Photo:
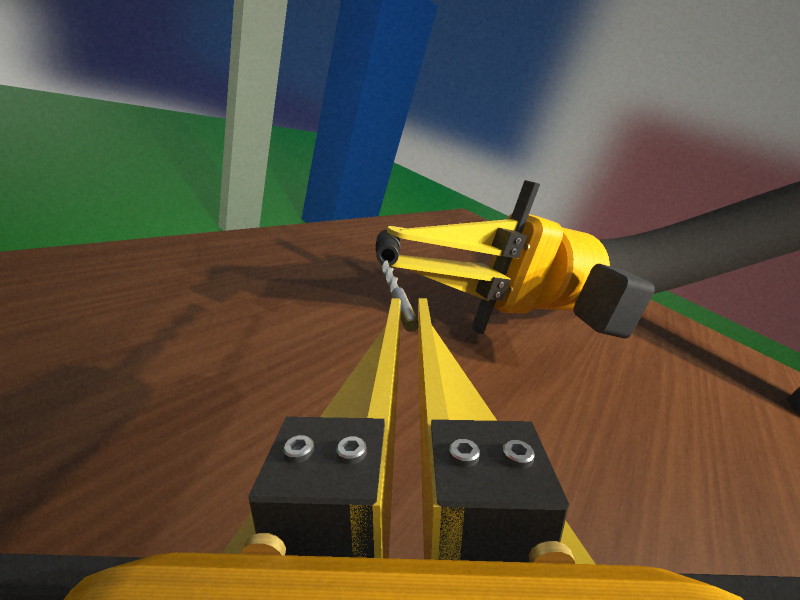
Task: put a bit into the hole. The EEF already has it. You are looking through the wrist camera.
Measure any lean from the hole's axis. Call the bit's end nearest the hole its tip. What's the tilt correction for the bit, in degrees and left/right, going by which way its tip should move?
8.3° right

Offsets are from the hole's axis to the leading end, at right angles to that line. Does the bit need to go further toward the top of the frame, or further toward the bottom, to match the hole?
Further toward the top

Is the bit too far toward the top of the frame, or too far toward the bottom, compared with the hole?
Too far toward the bottom

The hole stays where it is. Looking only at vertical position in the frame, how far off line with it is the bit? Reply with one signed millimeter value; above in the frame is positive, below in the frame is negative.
-3 mm

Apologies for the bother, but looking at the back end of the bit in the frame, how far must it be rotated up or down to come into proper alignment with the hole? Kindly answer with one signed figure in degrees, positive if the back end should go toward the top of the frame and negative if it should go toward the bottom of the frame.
+2.7°

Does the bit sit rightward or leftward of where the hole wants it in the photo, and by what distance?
Leftward, 1 mm
